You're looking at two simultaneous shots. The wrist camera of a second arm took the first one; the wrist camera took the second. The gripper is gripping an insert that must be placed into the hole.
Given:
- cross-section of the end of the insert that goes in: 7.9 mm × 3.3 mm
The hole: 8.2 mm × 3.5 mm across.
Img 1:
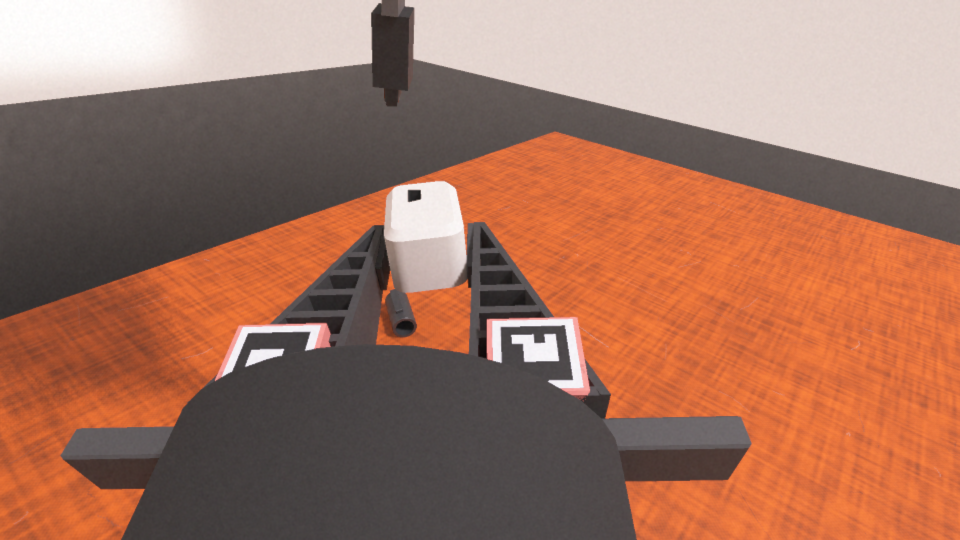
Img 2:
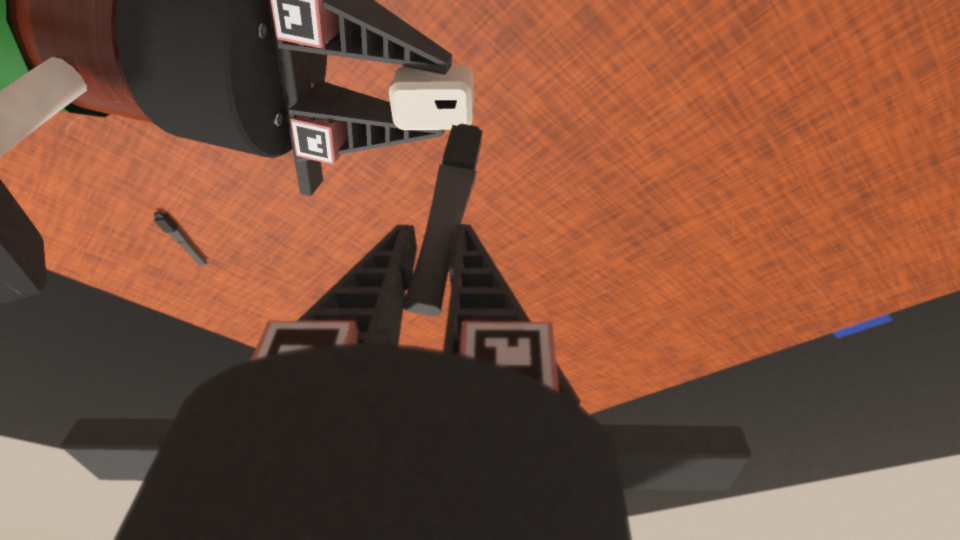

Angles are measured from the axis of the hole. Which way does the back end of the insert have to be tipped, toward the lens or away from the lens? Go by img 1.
Away from the lens
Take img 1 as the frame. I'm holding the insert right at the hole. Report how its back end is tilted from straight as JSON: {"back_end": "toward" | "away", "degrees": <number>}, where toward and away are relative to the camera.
{"back_end": "toward", "degrees": 8}
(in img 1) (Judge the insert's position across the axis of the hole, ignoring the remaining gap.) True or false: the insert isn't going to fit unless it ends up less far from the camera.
True
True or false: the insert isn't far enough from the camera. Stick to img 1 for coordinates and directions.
False
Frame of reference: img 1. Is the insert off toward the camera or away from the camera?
away from the camera
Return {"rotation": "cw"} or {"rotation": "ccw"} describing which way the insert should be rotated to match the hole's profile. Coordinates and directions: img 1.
{"rotation": "ccw"}
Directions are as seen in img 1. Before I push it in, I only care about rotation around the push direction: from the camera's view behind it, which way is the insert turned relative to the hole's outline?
Clockwise
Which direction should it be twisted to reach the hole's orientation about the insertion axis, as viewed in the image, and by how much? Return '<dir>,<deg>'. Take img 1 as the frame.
counterclockwise,8
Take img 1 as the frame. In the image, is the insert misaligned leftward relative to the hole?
Yes
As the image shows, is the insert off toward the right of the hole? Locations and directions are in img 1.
No
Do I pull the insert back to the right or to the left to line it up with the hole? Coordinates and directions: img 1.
right
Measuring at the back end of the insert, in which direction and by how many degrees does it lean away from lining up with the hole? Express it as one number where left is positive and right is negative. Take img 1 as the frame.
-9°
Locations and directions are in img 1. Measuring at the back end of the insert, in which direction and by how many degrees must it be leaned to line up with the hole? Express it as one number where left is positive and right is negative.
+9°
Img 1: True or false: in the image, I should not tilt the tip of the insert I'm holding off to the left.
True
